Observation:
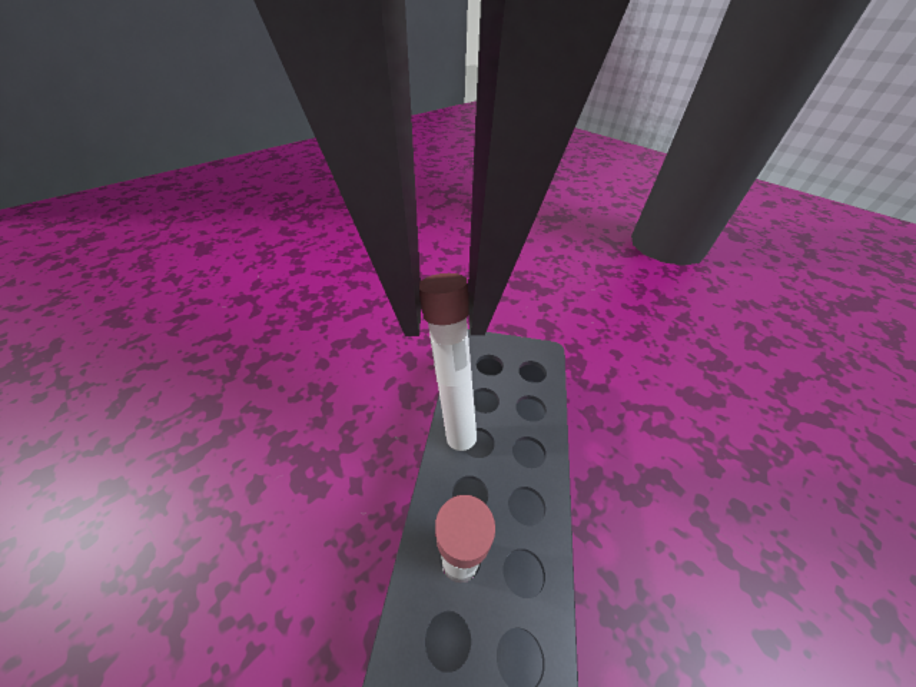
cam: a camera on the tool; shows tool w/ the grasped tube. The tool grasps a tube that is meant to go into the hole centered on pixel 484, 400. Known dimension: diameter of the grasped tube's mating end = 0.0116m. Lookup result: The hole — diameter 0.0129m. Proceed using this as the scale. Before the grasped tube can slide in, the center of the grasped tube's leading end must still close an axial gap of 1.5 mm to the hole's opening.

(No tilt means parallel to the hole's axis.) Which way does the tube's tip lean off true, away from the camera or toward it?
Toward

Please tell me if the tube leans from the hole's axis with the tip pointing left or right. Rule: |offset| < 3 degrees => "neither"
Right

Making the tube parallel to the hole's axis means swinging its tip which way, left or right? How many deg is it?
8 degrees left

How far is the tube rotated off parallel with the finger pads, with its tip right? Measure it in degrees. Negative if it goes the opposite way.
6

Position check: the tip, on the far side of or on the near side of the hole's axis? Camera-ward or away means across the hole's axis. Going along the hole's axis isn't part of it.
Near side

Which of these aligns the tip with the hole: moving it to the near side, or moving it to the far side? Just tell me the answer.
Far side

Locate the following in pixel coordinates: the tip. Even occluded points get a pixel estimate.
(462, 439)

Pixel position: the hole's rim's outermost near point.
(483, 413)

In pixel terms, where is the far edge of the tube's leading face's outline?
(463, 429)

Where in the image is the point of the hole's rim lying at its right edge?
(499, 402)

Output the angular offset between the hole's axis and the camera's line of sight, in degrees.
33

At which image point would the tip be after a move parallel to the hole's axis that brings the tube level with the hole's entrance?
(461, 441)

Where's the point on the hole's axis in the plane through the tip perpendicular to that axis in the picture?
(484, 398)
